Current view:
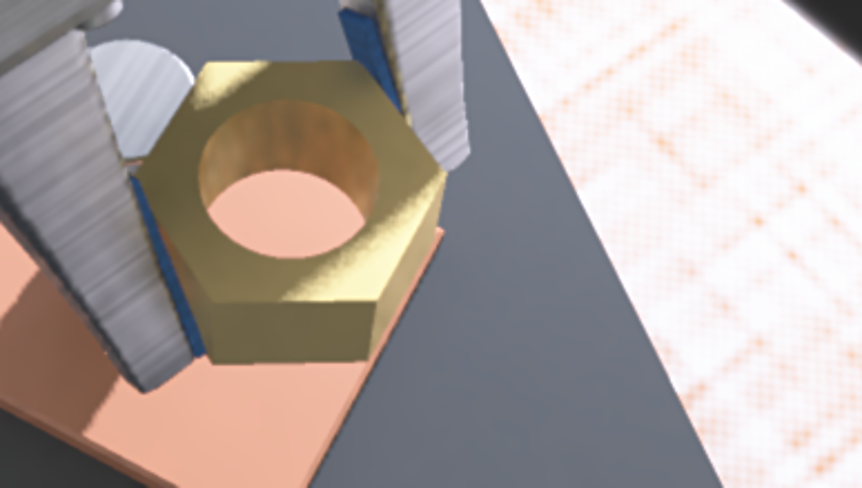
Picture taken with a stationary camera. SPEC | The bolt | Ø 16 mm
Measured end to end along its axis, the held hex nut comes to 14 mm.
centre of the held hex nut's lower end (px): (284, 245)
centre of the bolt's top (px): (126, 97)
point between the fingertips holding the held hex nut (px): (303, 266)
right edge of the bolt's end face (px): (194, 101)
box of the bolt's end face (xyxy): [59, 41, 193, 156]
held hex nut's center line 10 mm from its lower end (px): (287, 195)
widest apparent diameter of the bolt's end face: 135 px
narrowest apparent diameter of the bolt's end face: 116 px
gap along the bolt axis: 8 mm
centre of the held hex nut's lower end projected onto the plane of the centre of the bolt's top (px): (279, 280)
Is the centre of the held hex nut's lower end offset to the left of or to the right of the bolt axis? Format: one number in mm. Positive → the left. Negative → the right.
-17
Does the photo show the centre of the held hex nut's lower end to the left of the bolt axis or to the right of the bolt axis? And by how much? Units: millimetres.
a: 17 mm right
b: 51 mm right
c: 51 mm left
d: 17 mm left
a
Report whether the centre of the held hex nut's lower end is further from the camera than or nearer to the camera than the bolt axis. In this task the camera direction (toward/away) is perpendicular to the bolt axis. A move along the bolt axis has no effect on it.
nearer
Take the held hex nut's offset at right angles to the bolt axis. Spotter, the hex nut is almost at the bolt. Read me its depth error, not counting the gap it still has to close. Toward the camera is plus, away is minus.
+21 mm
